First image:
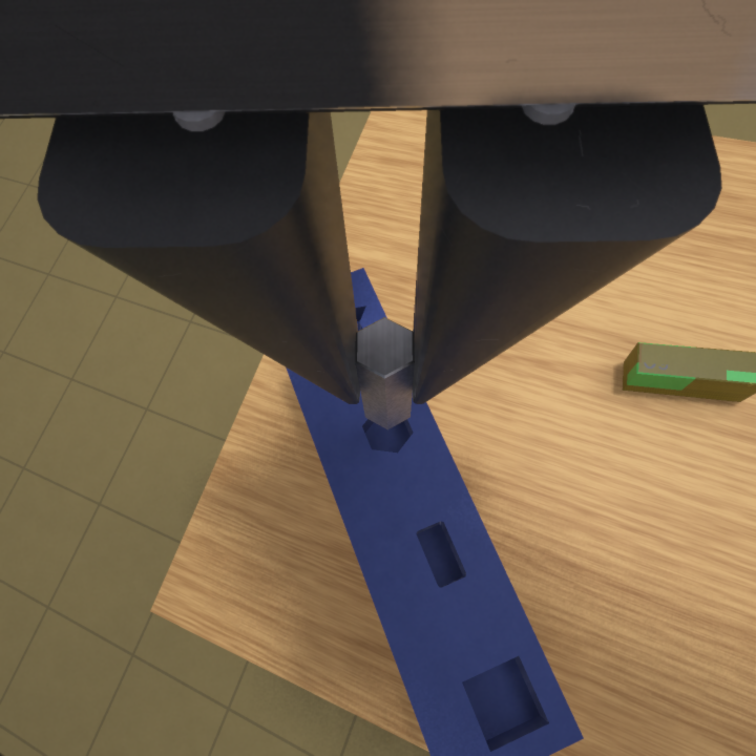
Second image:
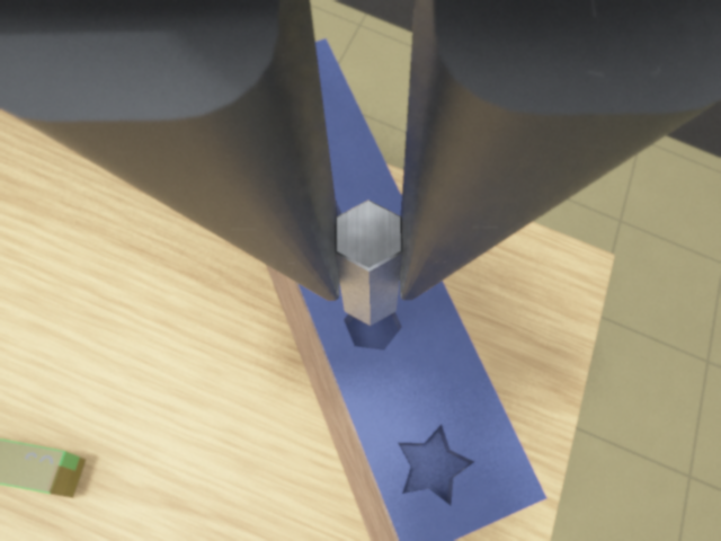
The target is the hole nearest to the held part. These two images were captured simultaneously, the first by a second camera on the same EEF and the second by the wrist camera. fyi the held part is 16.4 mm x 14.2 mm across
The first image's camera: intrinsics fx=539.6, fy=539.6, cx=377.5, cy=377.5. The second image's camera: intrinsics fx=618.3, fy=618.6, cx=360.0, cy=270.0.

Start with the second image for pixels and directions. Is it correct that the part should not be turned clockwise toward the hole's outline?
Yes
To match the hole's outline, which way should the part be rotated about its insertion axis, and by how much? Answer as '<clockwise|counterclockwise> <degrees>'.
counterclockwise 22
